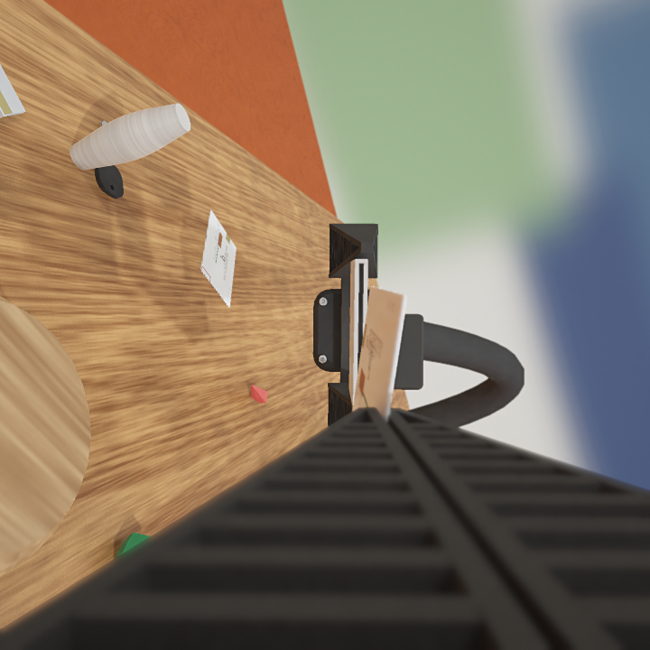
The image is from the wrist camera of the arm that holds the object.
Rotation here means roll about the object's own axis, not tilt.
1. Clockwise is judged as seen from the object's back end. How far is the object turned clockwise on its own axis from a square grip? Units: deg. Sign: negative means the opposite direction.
7
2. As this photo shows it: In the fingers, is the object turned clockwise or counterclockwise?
Clockwise
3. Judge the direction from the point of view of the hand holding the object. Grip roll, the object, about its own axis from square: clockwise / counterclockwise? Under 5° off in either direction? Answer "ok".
Clockwise
